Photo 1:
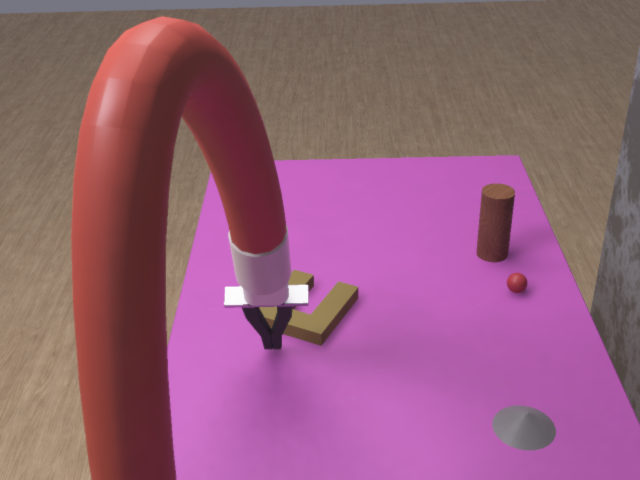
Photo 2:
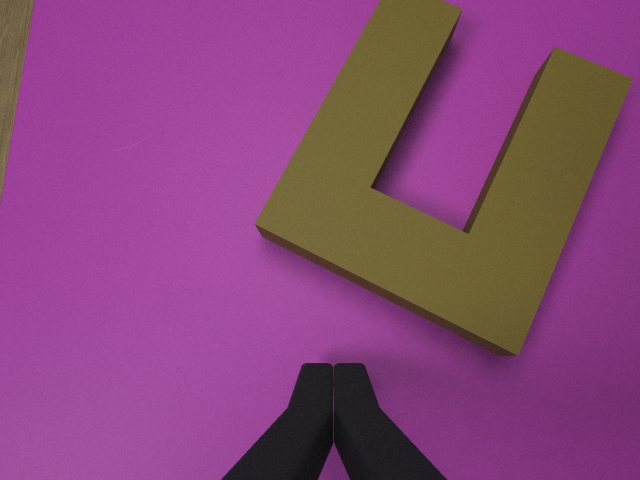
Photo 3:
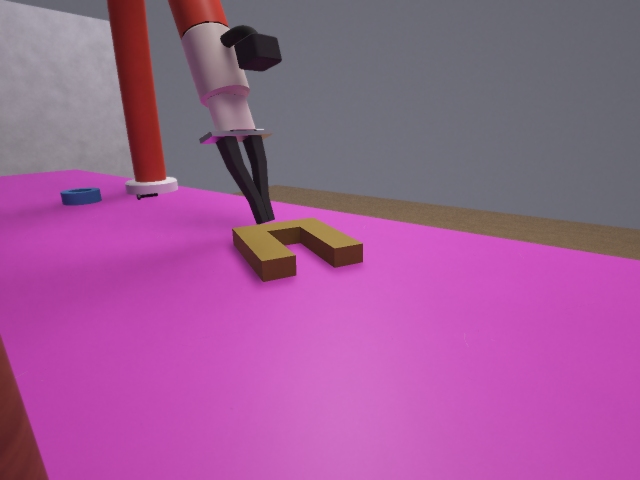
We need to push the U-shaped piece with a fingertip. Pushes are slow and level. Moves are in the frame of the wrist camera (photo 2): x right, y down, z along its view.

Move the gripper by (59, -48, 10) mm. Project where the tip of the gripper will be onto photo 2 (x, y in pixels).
(509, 227)

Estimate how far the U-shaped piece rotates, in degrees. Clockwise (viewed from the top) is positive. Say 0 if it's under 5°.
-30
